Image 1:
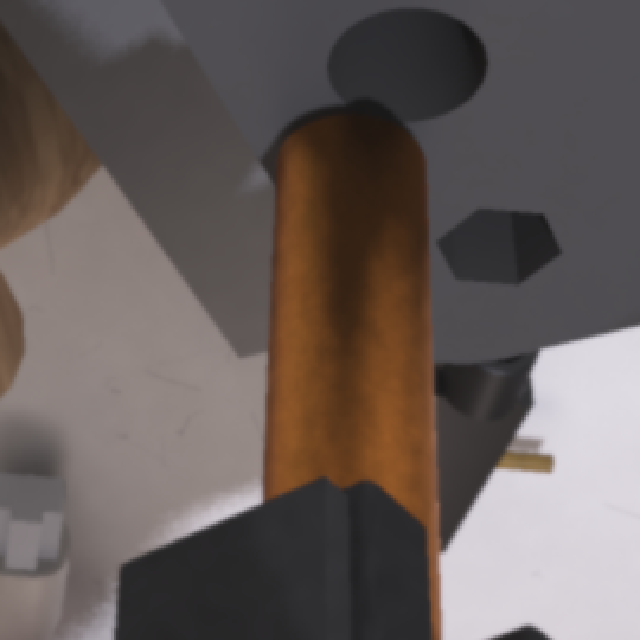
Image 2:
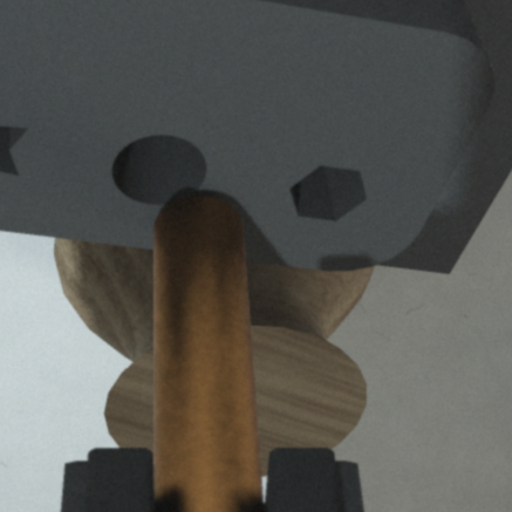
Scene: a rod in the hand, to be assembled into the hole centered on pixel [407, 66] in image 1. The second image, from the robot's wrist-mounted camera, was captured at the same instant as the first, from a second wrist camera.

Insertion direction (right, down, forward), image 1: [-0.01, -0.74, 0.67]
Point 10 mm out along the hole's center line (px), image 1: [413, 168]
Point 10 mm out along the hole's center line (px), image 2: [163, 229]
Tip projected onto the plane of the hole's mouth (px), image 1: [351, 148]
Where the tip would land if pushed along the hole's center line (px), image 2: [197, 216]
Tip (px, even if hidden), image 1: [351, 158]
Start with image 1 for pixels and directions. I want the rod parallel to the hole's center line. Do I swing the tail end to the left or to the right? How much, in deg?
1 deg right
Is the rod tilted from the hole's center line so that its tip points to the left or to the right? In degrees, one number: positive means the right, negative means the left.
+1
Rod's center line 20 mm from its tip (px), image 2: [202, 346]
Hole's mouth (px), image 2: [159, 170]
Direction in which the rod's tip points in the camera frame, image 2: [-0.01, -0.71, 0.70]
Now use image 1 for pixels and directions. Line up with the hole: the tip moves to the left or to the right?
Right
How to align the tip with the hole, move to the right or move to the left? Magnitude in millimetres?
4.5 mm right
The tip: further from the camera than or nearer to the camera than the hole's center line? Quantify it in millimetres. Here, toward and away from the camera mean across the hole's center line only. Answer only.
8.4 mm further
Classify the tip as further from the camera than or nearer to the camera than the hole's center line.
Further
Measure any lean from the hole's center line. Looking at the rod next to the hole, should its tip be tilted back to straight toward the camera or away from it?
Its tip should be tilted back toward the camera.
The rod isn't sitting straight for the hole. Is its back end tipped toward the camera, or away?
Toward
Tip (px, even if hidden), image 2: [198, 222]
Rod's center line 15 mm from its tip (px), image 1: [350, 310]
